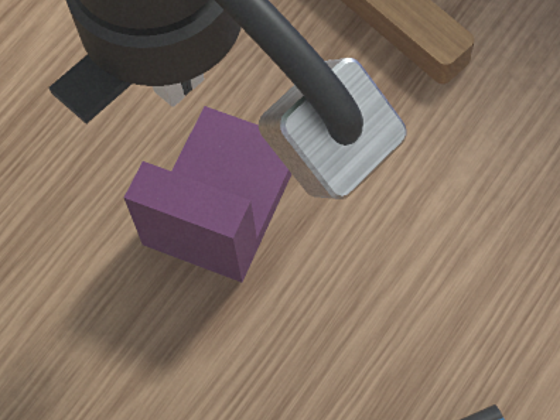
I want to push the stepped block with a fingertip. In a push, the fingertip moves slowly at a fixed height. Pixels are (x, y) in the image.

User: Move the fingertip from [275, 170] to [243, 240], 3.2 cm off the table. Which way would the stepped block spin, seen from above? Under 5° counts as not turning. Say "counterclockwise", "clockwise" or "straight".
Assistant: clockwise
